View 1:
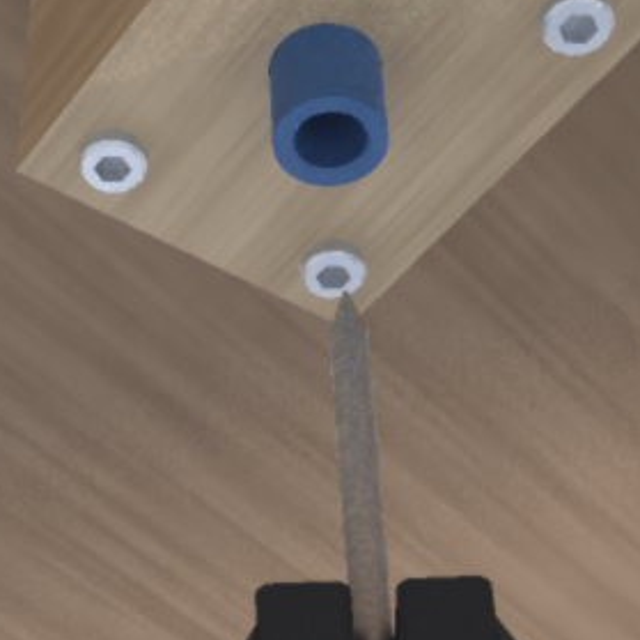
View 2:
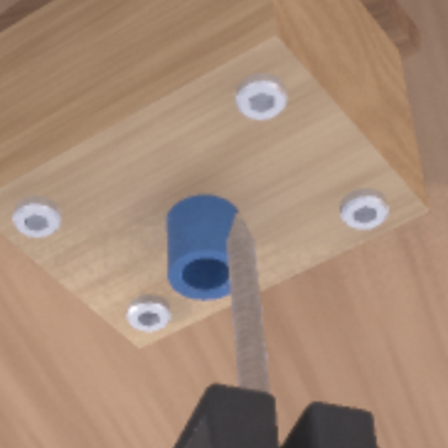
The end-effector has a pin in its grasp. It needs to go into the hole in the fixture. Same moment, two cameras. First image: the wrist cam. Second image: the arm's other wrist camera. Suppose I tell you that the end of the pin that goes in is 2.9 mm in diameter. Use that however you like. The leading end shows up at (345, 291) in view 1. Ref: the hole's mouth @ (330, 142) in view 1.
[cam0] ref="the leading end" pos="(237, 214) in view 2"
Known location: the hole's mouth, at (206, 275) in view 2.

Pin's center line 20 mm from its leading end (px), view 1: (361, 505)
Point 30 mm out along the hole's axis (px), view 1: (355, 462)
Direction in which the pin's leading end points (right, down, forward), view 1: [-0.03, -0.76, 0.65]
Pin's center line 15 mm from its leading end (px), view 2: (248, 322)
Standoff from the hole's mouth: 2.5 mm
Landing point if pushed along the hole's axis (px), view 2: (236, 197)
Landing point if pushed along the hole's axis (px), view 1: (343, 268)

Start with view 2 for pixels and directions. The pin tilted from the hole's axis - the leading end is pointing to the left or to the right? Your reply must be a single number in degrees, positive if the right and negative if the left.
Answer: -1

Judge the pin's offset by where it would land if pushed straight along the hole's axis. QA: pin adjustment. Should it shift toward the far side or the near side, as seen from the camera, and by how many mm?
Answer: Far side, 12.1 mm

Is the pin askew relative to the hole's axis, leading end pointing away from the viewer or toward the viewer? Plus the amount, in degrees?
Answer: Away, 2°

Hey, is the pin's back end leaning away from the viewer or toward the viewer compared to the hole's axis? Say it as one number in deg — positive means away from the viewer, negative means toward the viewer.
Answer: -2
